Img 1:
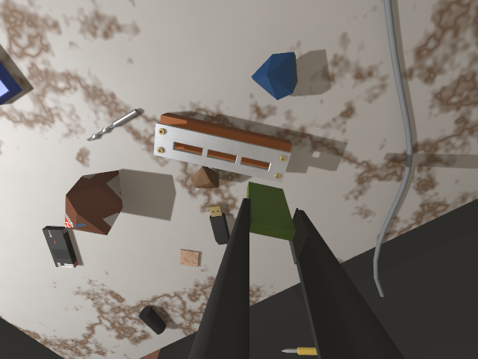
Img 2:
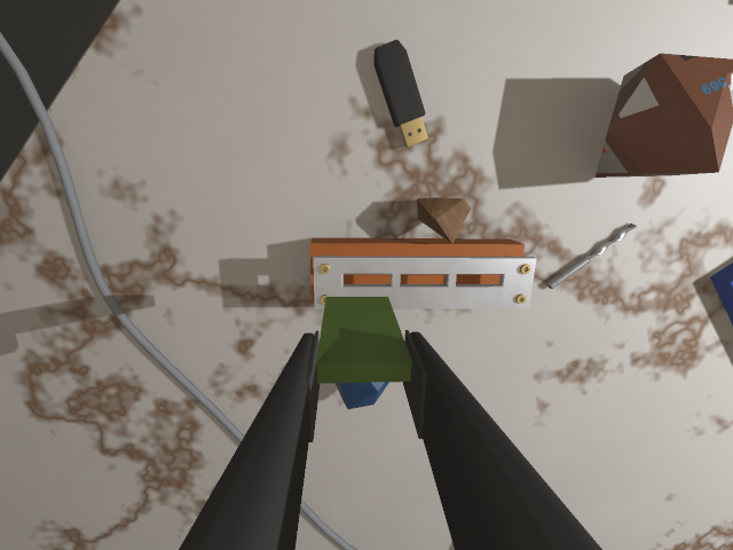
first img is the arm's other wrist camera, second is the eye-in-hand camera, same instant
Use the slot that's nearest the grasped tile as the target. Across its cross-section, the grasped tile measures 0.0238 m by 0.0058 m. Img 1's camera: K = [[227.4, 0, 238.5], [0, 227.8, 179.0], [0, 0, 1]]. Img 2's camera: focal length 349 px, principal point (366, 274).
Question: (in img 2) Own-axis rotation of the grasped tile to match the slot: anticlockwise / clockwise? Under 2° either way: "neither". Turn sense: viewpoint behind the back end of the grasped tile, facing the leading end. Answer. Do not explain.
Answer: neither
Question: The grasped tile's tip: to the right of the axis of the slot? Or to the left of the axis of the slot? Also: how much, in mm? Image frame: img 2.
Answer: 6.0 mm left
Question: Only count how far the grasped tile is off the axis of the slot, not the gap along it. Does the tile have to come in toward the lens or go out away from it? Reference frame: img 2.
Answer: out
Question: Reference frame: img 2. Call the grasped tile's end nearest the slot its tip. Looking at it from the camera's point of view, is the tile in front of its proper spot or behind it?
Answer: front
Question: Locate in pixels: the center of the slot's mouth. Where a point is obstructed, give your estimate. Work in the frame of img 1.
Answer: (255, 163)
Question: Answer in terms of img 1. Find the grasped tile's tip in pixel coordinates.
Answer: (264, 188)
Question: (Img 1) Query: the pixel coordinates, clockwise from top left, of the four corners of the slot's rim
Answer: (242, 157), (270, 163), (268, 170), (240, 164)
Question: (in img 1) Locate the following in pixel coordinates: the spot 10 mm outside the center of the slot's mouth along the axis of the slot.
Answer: (255, 167)
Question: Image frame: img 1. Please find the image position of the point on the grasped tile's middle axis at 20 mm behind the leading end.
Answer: (266, 202)
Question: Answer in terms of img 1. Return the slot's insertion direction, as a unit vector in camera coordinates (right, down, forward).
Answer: [0.05, -0.39, 0.92]
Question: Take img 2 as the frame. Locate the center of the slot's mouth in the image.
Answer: (367, 280)
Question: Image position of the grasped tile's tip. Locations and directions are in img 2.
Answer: (357, 303)
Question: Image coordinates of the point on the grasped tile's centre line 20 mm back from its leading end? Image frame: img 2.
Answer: (359, 325)
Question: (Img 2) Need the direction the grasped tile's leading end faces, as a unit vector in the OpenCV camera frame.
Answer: [-0.06, -0.27, 0.96]
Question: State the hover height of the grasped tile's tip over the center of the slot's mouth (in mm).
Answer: 40.7
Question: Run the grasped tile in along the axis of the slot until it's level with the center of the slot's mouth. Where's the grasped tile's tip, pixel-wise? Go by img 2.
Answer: (354, 275)
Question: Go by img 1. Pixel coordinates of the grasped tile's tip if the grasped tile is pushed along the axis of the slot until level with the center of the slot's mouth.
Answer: (262, 168)
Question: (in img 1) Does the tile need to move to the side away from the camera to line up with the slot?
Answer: No
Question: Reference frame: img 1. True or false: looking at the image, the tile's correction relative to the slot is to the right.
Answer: False
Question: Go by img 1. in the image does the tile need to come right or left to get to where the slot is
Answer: left
